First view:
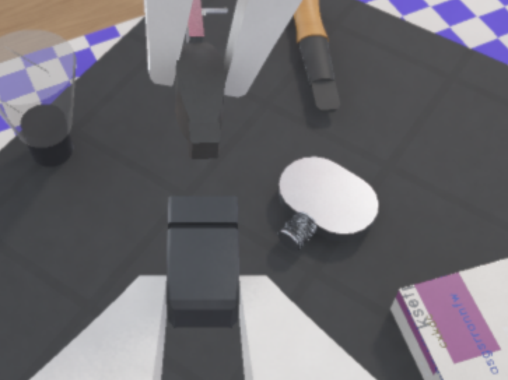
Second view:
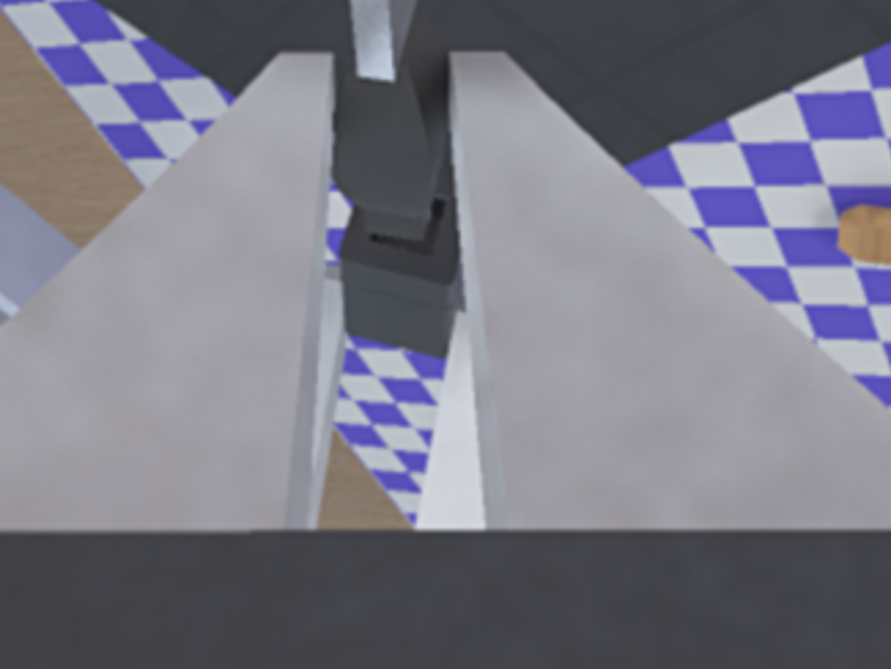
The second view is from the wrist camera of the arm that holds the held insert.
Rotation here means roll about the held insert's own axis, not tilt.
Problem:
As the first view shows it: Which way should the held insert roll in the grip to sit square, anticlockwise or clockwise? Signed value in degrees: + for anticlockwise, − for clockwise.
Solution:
-13
